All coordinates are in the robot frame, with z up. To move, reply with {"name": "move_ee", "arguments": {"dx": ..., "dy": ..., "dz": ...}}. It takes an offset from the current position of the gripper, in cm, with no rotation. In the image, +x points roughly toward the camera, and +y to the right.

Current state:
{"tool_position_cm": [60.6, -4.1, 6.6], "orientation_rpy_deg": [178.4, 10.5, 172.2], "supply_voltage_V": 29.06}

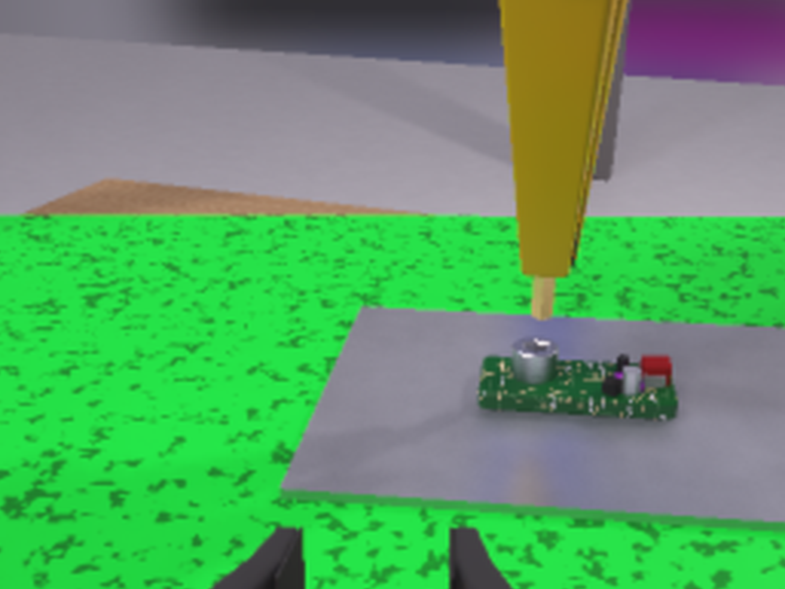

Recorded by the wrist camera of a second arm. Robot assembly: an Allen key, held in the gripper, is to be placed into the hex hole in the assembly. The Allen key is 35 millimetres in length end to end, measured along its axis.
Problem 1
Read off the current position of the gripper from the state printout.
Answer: [60.6, -4.1, 6.6]
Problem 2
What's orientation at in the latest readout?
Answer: [178.4, 10.5, 172.2]
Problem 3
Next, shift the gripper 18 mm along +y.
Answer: {"name": "move_ee", "arguments": {"dx": 0.0, "dy": 1.8, "dz": 0.0}}
